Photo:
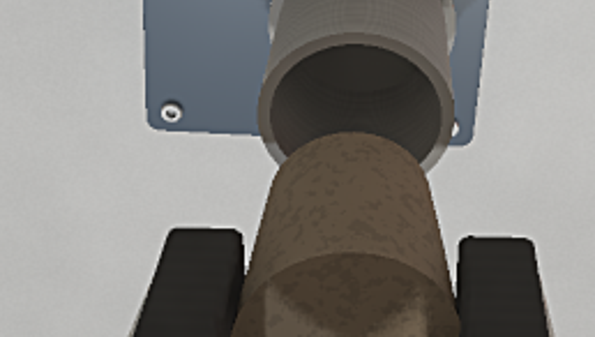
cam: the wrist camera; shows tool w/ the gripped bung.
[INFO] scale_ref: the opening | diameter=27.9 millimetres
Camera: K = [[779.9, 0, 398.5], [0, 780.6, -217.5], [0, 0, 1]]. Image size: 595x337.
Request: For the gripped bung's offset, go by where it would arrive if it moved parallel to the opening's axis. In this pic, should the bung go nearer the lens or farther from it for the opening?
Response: Nearer
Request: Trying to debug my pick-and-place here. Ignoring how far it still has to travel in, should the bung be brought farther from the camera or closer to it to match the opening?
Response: Closer
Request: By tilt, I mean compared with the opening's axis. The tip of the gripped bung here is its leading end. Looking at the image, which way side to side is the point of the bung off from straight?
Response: Left
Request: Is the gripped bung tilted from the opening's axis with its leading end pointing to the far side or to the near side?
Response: Far side
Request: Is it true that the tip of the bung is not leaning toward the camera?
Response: Yes
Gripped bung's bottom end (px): (350, 203)
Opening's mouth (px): (355, 118)
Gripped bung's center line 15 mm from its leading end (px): (348, 287)
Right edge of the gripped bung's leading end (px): (430, 205)
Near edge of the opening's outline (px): (361, 44)
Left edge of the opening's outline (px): (269, 113)
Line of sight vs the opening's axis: 40.2°
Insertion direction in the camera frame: [0.00, -0.29, 0.96]
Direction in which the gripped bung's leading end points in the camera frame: [-0.05, -0.23, 0.97]
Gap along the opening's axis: 9.6 mm
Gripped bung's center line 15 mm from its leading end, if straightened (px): (343, 293)
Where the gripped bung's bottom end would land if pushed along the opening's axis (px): (353, 156)
